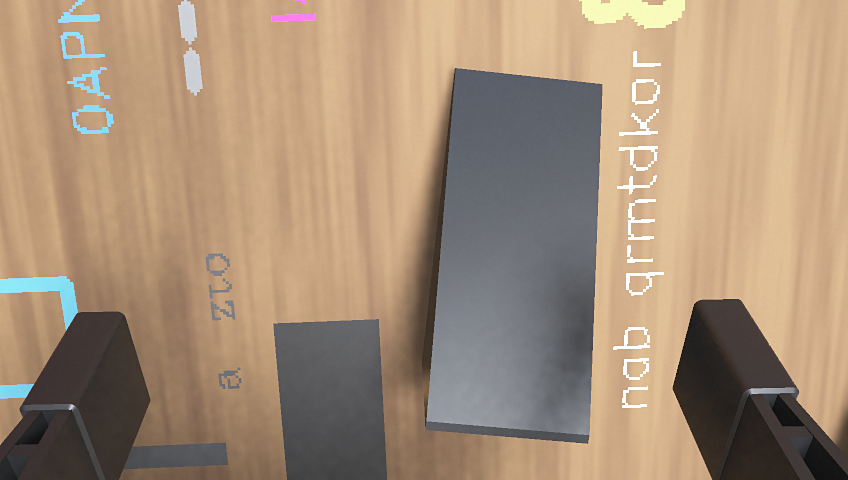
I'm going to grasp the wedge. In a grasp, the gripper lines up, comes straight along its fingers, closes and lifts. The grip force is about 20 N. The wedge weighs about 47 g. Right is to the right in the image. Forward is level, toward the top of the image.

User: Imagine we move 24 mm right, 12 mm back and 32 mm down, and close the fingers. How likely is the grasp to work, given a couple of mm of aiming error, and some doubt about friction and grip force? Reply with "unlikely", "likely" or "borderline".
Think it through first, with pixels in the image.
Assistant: Open fingertips: (314, 349) and (733, 340)
Their height above the table: 31 mm
Way in: clear.
The fingers overlap it by 7 mm from their tips.
Width at the pads: 34 mm
Once gripped, the pads press on it about 5° from head-on.
Weight: about 47 g
Center of mass: (508, 283)
The pads can hold that.
Answer: likely
